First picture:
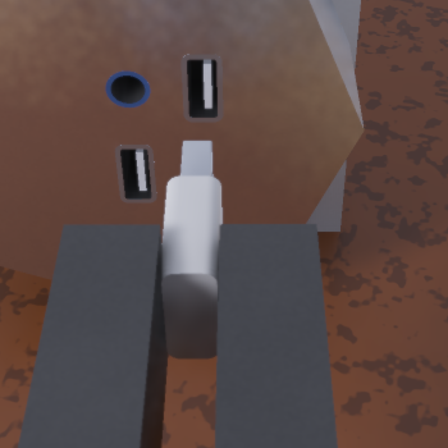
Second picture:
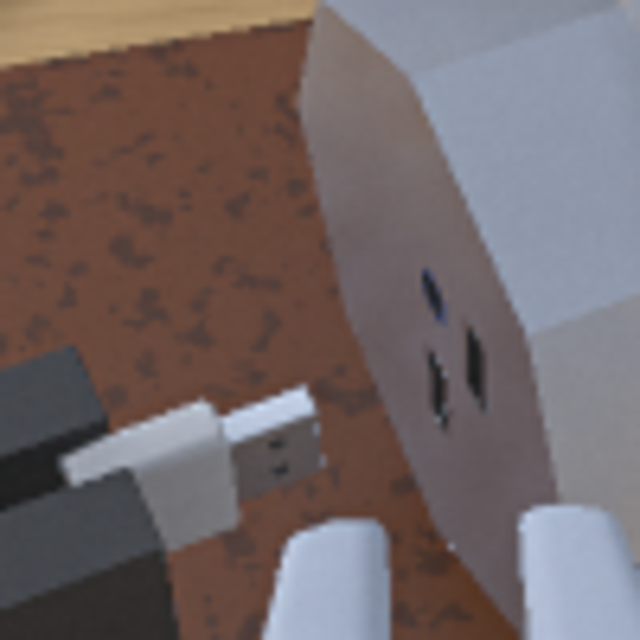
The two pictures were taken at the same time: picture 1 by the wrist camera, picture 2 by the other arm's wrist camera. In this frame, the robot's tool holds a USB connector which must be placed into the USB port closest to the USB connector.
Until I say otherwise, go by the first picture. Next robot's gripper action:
It's lined up and straight, so guide it straight in.
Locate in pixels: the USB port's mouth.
(202, 89)
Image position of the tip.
(198, 169)
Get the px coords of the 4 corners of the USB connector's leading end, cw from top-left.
(183, 139), (211, 139), (213, 197), (186, 197)
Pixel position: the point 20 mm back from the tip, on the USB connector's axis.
(194, 258)
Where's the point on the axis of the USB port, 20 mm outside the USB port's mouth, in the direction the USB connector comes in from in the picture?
(199, 160)
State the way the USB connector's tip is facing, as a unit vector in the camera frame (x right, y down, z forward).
[0.01, -0.64, 0.77]
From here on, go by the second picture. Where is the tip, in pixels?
(314, 428)
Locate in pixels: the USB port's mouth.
(475, 367)
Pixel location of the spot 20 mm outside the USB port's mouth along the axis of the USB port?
(331, 422)
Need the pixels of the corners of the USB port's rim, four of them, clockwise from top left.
(465, 321), (483, 350), (485, 413), (468, 384)
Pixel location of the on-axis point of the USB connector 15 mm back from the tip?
(201, 470)
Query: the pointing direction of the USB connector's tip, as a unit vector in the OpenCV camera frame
[0.90, -0.29, 0.31]
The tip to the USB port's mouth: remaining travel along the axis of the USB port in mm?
22.3 mm
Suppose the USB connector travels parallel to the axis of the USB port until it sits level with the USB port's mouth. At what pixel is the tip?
(475, 367)
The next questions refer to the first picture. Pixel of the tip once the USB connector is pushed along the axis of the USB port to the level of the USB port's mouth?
(202, 88)
